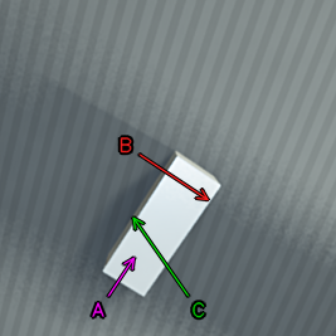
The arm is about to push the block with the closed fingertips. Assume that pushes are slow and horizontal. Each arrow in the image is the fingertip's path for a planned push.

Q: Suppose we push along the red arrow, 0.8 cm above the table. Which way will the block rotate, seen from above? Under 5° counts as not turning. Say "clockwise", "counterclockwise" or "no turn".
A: clockwise
